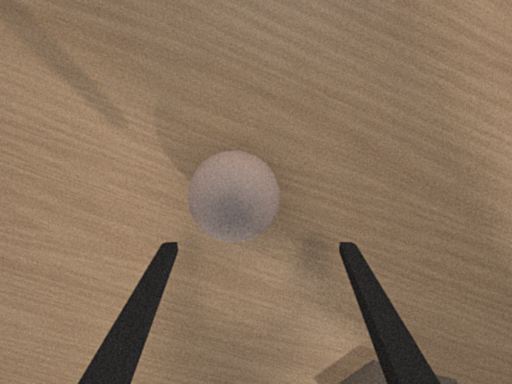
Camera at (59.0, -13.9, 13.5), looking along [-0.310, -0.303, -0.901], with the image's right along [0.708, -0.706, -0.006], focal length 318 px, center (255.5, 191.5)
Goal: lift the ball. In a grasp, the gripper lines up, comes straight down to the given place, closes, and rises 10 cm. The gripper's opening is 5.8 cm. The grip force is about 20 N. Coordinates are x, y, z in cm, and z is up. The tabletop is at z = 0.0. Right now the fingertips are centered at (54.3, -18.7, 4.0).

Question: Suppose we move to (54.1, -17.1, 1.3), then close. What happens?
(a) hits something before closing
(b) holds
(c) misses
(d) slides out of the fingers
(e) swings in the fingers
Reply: b

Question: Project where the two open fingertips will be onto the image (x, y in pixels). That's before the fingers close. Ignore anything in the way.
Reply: (160, 188) and (297, 188)

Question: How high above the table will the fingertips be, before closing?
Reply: 1.3 cm

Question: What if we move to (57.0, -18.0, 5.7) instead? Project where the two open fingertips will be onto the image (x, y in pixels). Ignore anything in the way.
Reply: (205, 207) and (413, 207)

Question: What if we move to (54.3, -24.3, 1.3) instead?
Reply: (278, 279) and (397, 279)

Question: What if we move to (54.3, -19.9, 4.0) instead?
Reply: (203, 265) and (359, 265)

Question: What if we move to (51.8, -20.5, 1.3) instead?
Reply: (188, 265) and (309, 265)

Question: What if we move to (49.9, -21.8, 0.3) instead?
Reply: (186, 285) and (294, 285)

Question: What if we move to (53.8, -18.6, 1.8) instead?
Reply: (179, 221) and (316, 220)

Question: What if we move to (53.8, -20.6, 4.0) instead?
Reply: (208, 282) and (360, 282)
